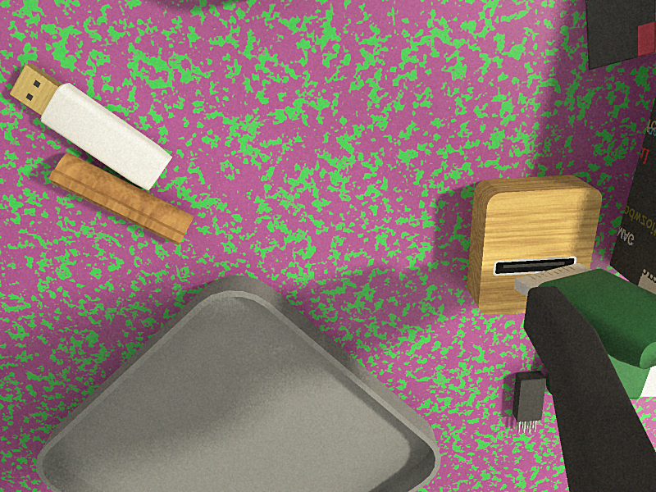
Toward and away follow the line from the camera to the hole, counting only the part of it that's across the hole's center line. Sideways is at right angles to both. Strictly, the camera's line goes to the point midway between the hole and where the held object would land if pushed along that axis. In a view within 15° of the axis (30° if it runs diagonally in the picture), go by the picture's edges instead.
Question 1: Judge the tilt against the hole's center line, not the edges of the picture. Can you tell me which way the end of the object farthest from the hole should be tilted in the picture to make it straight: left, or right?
Left
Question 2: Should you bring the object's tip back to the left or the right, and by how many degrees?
The right, 15°
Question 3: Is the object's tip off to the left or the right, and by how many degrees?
The left, 15°
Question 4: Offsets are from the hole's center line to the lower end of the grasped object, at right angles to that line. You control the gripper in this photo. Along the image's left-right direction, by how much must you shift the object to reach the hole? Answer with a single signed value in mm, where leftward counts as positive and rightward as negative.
+1 mm
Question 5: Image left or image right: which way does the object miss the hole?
Image right
